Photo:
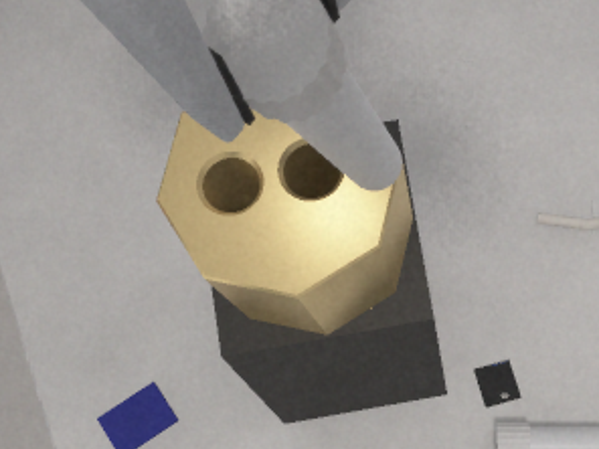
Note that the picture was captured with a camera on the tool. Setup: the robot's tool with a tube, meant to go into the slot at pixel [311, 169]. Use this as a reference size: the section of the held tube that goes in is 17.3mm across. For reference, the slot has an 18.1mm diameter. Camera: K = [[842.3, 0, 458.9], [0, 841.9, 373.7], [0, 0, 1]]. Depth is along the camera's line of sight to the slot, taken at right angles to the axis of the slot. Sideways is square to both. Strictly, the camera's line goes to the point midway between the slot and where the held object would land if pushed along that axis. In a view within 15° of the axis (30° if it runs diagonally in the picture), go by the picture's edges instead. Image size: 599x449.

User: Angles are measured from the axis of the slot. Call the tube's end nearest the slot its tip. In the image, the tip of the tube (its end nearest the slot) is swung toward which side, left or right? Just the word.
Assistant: right

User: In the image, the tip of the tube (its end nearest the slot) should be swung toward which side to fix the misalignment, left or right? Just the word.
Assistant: left

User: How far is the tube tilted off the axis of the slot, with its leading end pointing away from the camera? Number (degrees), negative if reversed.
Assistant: 11

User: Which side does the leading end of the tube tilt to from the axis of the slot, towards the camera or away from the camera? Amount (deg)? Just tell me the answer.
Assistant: 11 degrees away

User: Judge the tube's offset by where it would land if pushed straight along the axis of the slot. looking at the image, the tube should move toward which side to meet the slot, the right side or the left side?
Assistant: the left side

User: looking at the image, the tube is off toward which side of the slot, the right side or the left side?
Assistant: the right side

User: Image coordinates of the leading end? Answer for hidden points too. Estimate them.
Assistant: [374, 163]

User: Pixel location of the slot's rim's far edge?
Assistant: [302, 143]

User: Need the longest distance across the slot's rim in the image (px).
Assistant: 58

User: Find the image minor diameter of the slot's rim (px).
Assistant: 54

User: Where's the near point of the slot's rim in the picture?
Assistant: [320, 194]

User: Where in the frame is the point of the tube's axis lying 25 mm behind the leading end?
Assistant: [361, 147]

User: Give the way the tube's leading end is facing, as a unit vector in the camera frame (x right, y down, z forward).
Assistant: [0.05, -0.07, 1.00]

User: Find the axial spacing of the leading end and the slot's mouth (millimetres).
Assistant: 4

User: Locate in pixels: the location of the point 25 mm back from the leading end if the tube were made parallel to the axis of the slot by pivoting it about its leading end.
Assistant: [365, 127]

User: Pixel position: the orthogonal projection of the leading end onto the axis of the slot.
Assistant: [309, 164]

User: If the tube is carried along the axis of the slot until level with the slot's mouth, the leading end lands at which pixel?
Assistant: [375, 167]

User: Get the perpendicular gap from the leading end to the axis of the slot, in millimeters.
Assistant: 20
